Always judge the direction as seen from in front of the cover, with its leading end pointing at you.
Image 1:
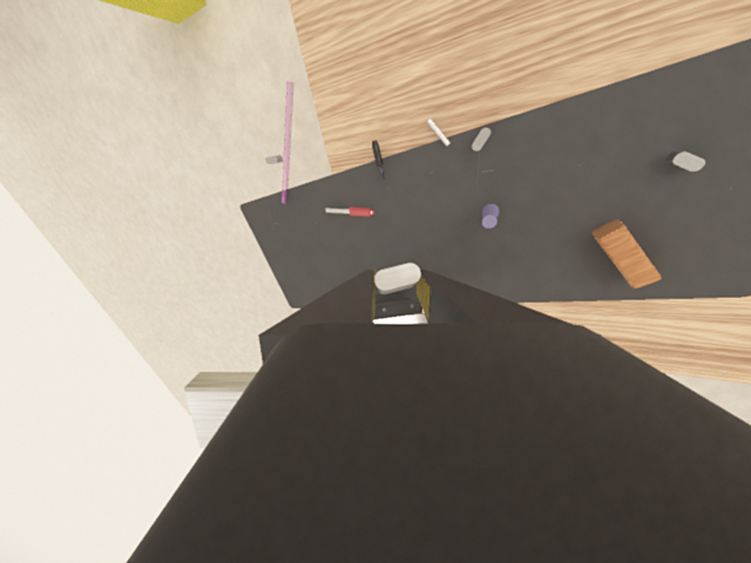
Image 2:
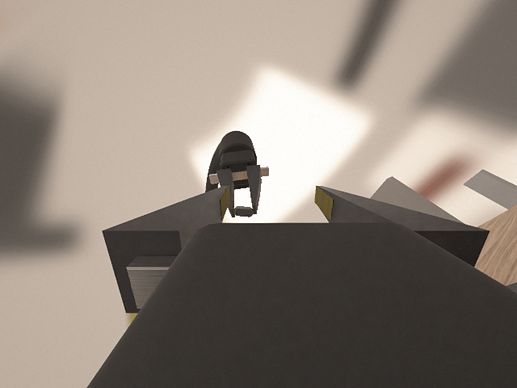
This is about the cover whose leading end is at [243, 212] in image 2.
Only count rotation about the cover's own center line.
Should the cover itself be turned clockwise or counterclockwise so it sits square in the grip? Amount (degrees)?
15 deg counterclockwise
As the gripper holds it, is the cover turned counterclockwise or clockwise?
clockwise
